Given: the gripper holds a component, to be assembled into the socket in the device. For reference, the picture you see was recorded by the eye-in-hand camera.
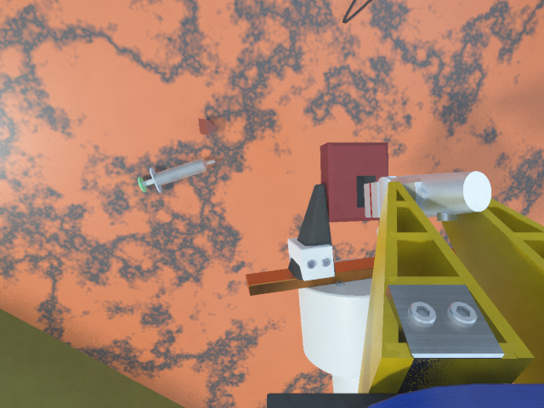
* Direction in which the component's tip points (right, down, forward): [-0.32, 0.04, 0.95]
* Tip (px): [372, 200]
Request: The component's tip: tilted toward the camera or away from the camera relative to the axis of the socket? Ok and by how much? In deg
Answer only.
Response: Toward, 9.9°
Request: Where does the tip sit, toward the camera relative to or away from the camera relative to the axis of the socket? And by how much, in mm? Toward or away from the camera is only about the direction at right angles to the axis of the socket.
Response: Toward, 10.5 mm
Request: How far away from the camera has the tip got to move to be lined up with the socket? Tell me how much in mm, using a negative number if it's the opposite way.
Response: 10.5
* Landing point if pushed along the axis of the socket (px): [348, 200]
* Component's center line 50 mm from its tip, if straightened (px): [441, 201]
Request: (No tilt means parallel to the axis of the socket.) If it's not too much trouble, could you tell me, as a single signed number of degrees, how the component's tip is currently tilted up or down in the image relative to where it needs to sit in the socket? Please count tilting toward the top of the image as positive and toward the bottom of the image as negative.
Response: -3.1°
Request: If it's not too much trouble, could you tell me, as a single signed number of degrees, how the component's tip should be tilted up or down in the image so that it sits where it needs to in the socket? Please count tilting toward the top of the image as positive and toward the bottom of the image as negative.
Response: +3.1°
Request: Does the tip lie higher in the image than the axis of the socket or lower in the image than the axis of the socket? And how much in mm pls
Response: Lower, 4.7 mm
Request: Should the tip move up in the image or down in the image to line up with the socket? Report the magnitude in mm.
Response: Up, 4.7 mm
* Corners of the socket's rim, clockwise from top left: [356, 175], [375, 175], [376, 207], [357, 207]
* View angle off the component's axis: 35.2°
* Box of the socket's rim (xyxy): [356, 175, 376, 207]
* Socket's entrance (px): [366, 191]
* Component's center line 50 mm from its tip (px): [463, 192]
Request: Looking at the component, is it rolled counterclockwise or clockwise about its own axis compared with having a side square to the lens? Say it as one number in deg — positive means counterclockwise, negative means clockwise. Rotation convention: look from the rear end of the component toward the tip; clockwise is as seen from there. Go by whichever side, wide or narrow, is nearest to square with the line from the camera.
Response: -2.8
